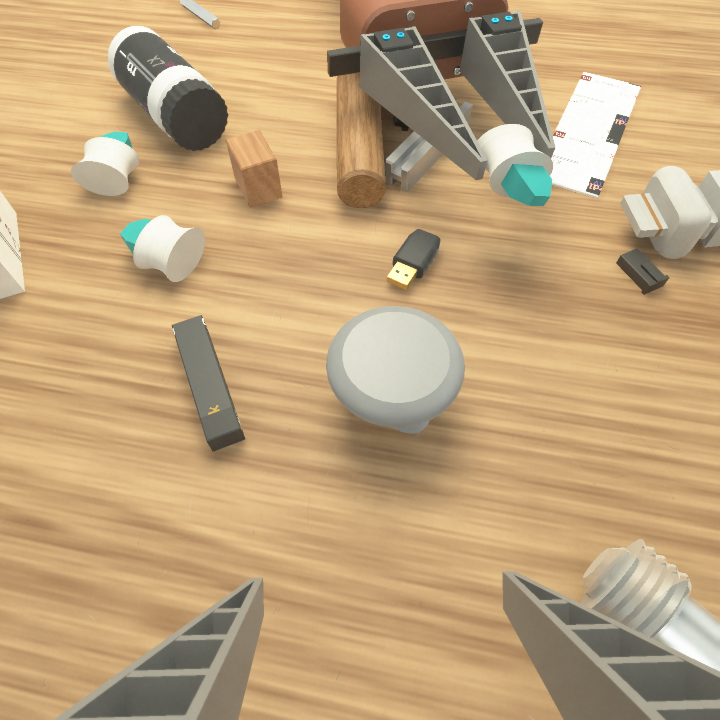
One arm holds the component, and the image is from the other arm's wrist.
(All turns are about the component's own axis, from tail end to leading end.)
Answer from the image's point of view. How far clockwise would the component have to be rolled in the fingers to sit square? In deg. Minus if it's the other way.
-16

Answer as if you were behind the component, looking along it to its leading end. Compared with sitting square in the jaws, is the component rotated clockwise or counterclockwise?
counterclockwise

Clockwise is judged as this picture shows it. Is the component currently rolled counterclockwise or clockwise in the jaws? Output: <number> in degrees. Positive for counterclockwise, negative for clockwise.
-16

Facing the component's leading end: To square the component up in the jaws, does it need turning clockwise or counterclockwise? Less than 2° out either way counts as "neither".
counterclockwise
